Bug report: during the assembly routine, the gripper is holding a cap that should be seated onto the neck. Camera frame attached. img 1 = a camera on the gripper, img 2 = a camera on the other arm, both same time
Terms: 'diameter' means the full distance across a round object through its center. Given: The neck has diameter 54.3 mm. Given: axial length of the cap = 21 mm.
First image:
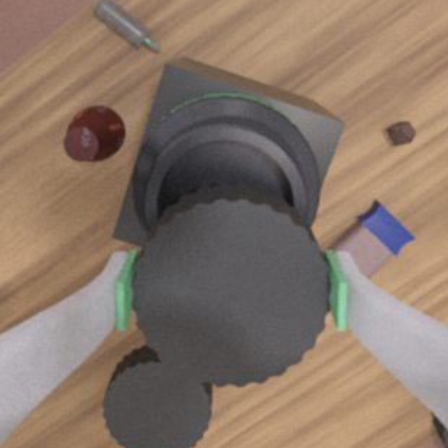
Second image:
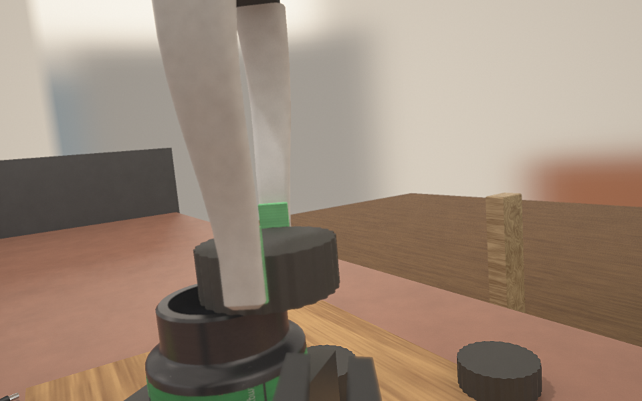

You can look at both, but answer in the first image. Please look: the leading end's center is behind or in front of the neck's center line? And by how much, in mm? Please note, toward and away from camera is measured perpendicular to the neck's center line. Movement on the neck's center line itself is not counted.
21 mm behind
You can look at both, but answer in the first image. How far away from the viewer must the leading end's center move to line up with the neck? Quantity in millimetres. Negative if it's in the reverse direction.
-21
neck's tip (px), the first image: (225, 207)
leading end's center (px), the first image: (231, 270)
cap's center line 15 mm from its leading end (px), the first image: (231, 288)
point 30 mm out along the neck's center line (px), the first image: (224, 236)
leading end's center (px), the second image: (270, 288)
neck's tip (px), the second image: (221, 295)
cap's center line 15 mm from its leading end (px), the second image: (267, 254)
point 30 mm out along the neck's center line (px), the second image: (213, 226)
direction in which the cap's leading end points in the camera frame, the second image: [0.08, 0.99, 0.12]
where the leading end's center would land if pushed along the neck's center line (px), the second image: (271, 290)
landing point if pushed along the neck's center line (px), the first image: (231, 269)
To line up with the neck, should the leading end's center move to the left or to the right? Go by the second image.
left
